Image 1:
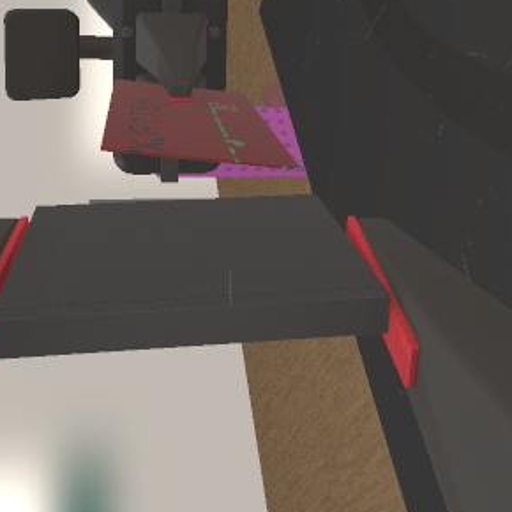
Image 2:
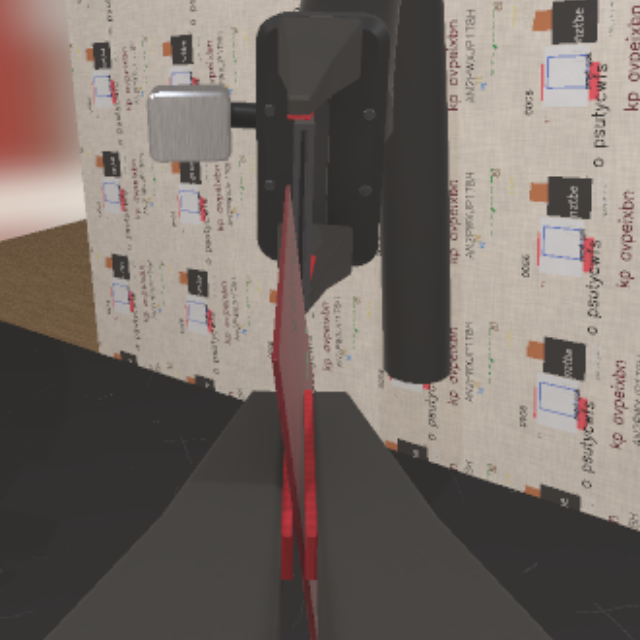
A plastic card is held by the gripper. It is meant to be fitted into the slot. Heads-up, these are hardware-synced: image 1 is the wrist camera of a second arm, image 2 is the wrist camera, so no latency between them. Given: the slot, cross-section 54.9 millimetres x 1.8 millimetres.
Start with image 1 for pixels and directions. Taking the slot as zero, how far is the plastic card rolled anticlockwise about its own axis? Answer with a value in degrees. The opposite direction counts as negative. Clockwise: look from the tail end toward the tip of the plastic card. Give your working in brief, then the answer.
Across its tip, its midline runs from (105, 149) to (295, 168)
Matched to the slot, that would run from (105, 163) to (296, 155)
So it's rolled about 8° anticlockwise
Final answer: 8
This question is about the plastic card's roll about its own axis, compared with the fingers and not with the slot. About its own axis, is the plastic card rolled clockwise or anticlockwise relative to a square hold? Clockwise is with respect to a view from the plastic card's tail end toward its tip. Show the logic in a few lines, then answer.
Across its tip, its midline runs from (105, 149) to (295, 168)
Square in the fingers, that would run from (105, 160) to (296, 158)
So it's rolled about 7° anticlockwise
Final answer: Anticlockwise
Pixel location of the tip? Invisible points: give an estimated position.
(202, 159)
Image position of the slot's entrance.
(179, 213)
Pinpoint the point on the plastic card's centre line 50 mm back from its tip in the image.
(186, 110)
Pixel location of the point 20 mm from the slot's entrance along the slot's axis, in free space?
(173, 177)
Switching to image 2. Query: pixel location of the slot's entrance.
(302, 219)
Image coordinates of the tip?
(299, 283)
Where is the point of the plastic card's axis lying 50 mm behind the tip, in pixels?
(300, 390)
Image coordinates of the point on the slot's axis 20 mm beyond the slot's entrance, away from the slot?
(302, 240)
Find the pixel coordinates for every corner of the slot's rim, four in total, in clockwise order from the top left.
(301, 132), (307, 132), (302, 300), (296, 300)
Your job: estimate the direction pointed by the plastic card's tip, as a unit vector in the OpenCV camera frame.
[0.01, -0.23, 0.97]
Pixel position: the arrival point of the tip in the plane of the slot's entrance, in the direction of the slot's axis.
(299, 244)
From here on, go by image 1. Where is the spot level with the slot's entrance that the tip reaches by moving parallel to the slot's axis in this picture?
(217, 209)
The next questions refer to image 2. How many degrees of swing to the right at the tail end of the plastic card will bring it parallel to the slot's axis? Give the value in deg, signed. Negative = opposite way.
0
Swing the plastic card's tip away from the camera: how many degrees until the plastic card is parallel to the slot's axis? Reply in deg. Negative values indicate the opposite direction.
0
